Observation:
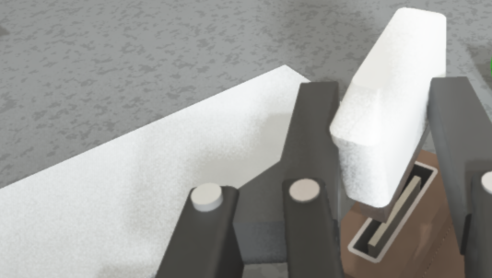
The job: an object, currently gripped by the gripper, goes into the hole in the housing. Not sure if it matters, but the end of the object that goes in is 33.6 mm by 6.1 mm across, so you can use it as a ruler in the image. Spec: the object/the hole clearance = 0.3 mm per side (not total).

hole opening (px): (396, 206)
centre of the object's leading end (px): (401, 162)
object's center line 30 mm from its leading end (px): (393, 74)
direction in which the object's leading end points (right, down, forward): [0.12, 0.67, 0.73]
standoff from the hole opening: 15 mm
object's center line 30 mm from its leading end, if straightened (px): (406, 56)
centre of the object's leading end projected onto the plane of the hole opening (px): (400, 205)
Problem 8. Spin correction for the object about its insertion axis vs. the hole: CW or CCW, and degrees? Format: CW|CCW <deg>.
CW 4.1
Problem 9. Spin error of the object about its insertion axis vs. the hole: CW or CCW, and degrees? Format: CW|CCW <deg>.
CCW 4.1
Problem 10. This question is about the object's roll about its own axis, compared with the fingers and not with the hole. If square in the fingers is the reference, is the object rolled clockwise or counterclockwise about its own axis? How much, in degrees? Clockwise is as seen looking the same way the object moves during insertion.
clockwise, 27.6 degrees
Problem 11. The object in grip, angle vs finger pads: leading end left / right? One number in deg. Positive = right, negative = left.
5.9
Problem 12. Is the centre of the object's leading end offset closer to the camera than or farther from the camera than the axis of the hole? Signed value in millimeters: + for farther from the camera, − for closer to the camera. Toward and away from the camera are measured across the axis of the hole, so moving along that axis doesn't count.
0
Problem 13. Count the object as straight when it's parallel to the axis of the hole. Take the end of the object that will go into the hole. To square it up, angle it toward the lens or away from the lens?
Toward the lens
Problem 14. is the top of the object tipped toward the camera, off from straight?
yes
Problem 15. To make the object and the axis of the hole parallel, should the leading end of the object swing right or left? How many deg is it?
left, 4.5 degrees
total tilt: 12.3 degrees
